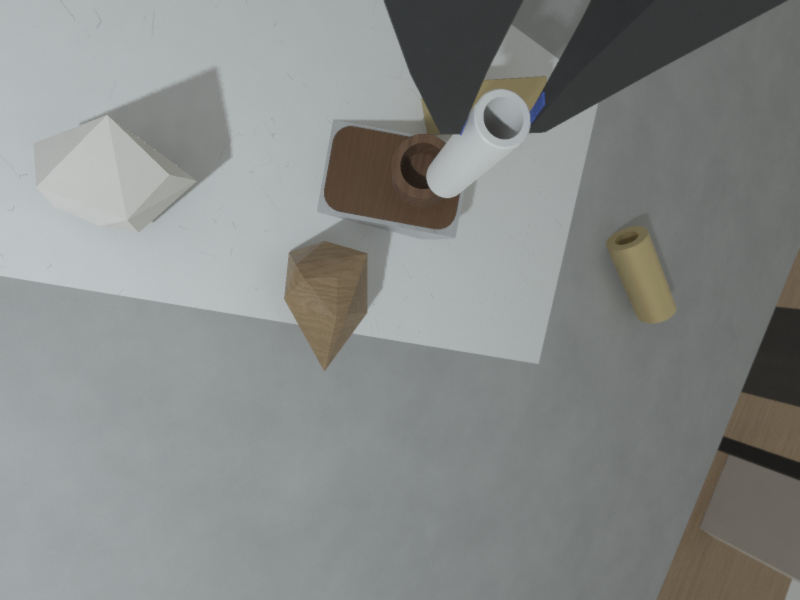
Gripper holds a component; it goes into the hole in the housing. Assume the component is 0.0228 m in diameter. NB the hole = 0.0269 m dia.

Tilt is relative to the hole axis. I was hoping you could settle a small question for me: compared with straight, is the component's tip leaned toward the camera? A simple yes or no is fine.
Yes

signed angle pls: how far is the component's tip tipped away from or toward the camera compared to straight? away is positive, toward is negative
-4°

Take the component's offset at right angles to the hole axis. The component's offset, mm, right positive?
14 mm

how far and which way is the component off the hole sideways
14 mm right

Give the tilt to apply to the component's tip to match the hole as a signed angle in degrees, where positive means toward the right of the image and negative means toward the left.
+9°

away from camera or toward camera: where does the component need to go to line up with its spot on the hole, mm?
away from camera, 6 mm
